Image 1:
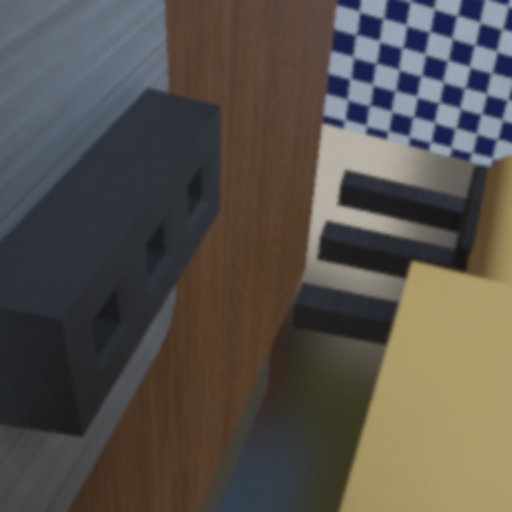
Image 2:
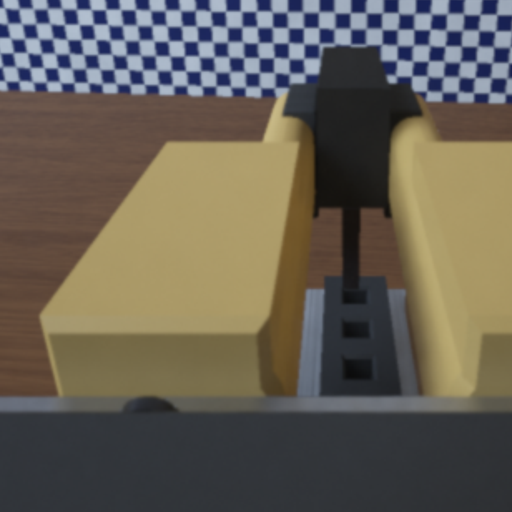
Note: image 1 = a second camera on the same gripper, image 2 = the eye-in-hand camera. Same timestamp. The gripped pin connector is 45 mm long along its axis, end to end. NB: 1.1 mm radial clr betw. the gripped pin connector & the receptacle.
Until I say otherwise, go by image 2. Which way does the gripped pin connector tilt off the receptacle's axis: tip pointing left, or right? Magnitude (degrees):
0 deg

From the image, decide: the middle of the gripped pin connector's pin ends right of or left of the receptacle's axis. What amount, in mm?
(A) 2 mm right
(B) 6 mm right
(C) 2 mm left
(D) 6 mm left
C

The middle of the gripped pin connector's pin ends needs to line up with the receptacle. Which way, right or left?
right

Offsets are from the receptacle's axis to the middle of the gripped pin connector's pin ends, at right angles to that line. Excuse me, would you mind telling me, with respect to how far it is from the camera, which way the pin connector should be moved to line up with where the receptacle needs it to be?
Nearer the camera

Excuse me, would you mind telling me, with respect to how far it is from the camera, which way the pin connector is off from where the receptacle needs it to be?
Too far from the camera
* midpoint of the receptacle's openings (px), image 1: (160, 251)
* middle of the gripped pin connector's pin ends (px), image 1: (321, 239)
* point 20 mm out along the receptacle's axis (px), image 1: (341, 289)
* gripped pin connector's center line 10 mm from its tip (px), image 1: (403, 257)
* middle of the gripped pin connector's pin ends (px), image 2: (349, 252)
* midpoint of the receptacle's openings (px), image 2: (357, 327)
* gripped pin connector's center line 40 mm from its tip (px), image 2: (351, 85)
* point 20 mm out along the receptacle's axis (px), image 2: (358, 252)
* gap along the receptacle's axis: 16 mm
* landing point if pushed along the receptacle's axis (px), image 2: (349, 310)
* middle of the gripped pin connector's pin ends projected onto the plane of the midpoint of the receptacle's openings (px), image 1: (180, 208)
